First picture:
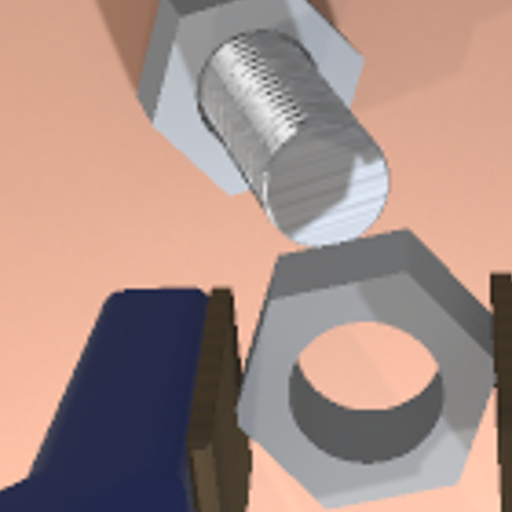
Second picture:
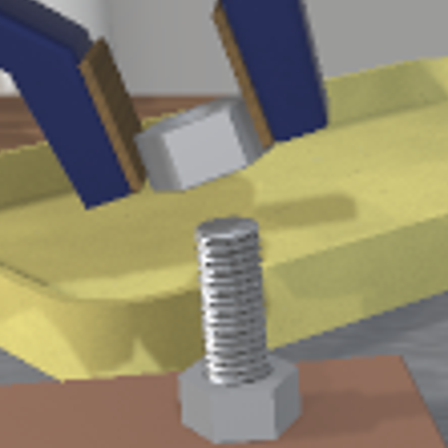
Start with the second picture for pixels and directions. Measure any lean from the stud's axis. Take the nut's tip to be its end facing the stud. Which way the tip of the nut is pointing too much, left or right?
It points too much to the right.

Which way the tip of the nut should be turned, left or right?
It should be turned to the left.

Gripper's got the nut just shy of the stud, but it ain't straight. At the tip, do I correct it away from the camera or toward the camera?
Away

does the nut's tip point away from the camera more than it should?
no

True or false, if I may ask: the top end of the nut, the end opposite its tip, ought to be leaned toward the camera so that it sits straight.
True

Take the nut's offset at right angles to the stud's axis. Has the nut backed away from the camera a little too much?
No

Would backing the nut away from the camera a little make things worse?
No

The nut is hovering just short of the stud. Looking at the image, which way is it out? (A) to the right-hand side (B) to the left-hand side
B

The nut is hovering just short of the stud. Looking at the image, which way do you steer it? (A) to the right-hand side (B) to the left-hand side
A
